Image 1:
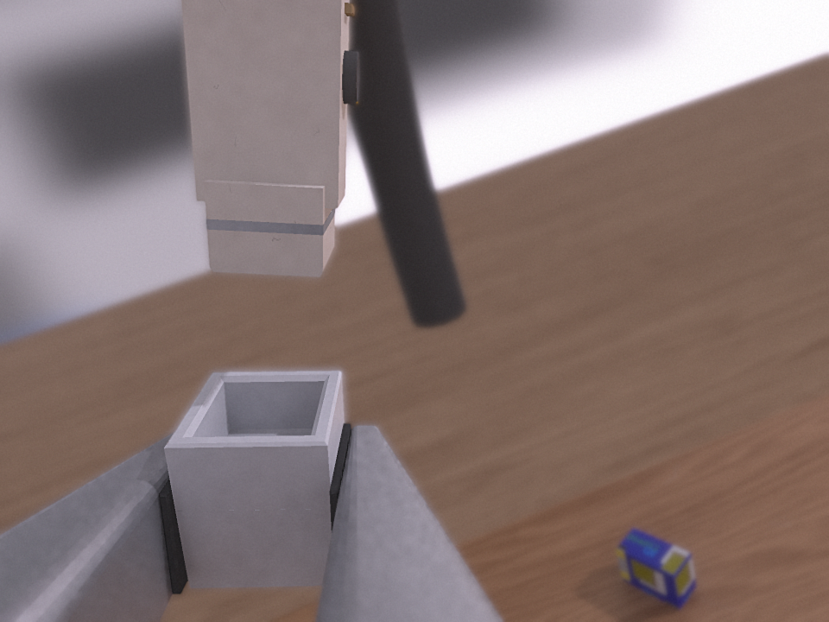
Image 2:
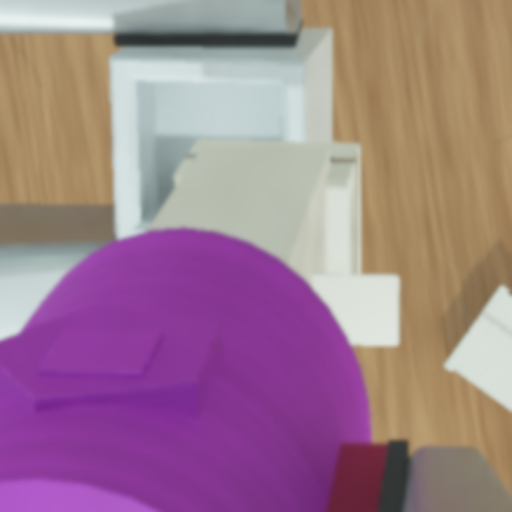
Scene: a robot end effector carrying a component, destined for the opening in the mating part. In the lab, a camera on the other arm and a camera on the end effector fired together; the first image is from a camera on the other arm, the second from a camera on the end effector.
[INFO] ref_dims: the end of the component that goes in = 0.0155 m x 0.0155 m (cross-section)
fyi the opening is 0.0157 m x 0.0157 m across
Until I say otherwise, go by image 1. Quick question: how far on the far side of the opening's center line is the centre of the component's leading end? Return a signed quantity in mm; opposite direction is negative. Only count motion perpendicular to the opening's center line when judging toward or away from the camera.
9.9
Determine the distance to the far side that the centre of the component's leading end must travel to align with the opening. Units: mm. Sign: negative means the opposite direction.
-9.9
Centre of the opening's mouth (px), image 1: (263, 402)
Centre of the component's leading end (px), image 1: (277, 260)
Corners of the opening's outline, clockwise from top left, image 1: (223, 378), (324, 376), (310, 432), (190, 434)
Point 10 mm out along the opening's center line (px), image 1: (256, 339)
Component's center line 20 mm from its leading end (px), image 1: (274, 120)
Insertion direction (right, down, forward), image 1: [0.00, 0.93, 0.36]
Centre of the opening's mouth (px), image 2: (209, 154)
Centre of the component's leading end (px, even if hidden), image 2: (281, 215)
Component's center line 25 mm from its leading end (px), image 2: (241, 310)
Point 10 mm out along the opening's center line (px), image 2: (189, 176)
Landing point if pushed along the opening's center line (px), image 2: (306, 171)
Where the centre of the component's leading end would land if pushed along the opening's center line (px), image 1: (287, 369)
